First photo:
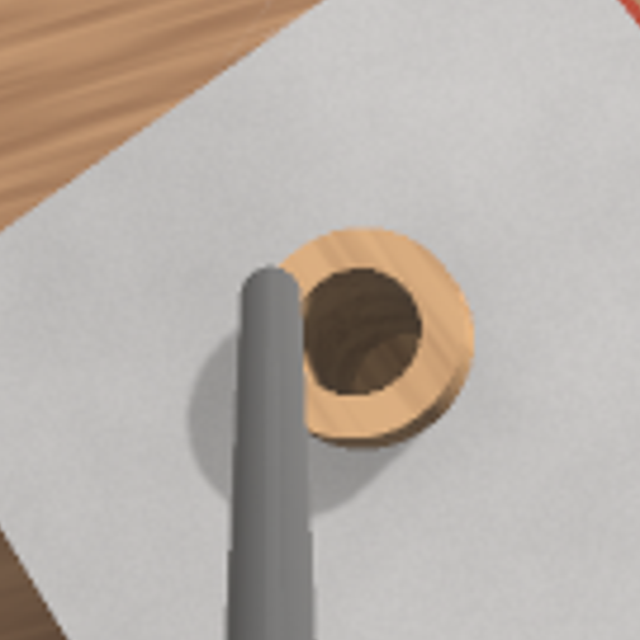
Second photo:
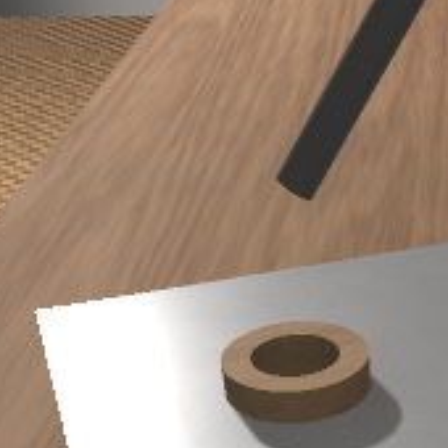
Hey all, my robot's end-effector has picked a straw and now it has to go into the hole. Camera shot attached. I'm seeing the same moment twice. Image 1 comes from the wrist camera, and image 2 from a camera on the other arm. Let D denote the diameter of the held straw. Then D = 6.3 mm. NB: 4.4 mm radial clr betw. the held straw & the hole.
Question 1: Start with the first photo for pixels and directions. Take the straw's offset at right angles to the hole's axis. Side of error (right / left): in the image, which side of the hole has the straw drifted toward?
Left
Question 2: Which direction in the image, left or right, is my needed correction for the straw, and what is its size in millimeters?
Right, 2.1 mm
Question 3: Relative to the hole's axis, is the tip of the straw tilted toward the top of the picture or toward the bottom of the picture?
up
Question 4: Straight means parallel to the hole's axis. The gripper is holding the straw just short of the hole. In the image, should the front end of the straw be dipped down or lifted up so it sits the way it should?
down
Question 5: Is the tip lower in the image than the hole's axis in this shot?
yes
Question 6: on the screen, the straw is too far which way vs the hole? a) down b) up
a
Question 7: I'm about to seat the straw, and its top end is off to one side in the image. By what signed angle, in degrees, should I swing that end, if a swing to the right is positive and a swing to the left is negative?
-13°
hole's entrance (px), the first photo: (356, 331)
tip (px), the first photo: (270, 296)
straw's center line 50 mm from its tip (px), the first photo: (270, 456)
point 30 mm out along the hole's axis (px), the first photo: (288, 259)
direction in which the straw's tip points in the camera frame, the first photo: [0.00, -0.26, 0.97]
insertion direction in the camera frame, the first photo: [0.26, 0.27, 0.93]
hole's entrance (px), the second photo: (295, 354)
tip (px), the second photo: (294, 187)
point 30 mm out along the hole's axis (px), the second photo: (275, 176)
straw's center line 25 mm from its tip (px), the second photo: (379, 35)
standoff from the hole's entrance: 29.3 mm
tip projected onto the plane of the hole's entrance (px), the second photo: (311, 362)
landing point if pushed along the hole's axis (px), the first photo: (338, 363)
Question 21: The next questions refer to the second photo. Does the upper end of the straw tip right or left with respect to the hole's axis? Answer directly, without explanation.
right
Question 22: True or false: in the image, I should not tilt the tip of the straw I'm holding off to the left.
True
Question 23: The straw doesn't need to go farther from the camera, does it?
Yes, it does.
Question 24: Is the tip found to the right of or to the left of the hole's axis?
right
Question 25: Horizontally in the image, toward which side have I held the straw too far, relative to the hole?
The right.
